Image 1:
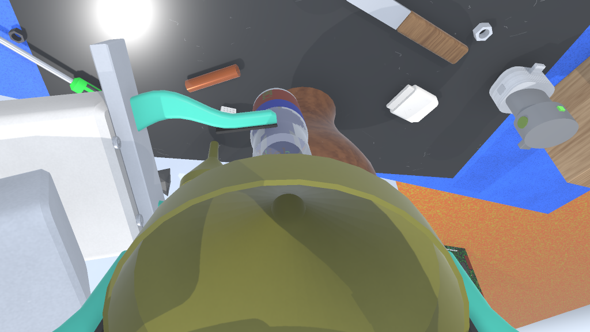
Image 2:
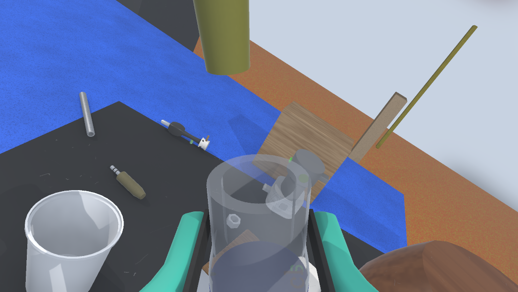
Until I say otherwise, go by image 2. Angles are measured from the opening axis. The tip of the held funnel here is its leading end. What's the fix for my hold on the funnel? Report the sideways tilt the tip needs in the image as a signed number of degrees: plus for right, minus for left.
-3°
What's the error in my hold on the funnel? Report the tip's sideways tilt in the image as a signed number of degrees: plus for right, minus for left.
3°
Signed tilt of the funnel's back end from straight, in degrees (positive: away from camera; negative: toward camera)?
-4°
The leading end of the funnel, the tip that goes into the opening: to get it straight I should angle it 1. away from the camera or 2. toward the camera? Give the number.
2
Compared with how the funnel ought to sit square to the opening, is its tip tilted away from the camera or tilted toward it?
Away from the camera
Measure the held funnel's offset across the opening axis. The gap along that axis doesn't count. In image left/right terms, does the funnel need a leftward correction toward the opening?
No
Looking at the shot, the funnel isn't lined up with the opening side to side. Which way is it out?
Left
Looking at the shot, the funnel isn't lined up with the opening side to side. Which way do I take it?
Right
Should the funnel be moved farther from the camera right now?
No
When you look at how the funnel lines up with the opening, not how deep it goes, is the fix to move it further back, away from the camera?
No
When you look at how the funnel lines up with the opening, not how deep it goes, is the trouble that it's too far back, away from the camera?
Yes
